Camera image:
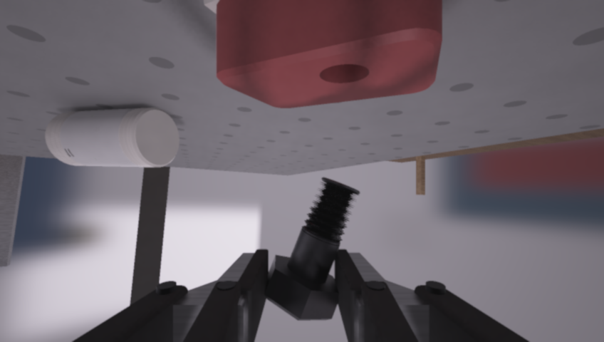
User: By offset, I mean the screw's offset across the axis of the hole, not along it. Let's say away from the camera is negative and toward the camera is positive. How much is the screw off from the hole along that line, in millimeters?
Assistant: -6 mm

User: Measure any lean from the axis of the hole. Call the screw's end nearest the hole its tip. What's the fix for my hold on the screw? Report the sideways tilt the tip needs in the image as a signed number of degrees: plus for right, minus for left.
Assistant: -21°

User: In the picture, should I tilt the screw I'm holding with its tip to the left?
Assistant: Yes

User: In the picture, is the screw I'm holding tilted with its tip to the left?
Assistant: No

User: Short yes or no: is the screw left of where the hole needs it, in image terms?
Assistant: Yes

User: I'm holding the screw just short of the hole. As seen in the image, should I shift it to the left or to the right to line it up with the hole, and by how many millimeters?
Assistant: To the right, 1 mm

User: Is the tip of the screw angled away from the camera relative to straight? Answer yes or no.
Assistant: yes
